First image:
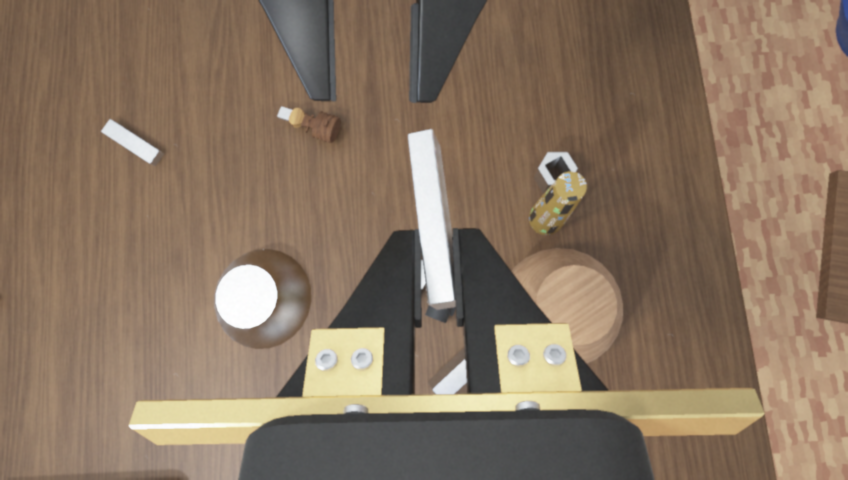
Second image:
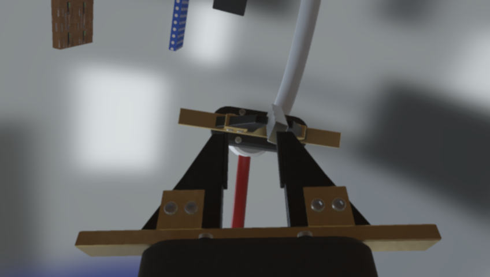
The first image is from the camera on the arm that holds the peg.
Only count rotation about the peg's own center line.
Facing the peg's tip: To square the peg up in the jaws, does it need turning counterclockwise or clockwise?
Counterclockwise

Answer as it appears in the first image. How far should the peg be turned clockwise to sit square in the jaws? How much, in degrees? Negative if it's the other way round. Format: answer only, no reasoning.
10.8

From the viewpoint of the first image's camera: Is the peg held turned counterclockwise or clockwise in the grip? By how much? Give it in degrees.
Counterclockwise, 10.8°
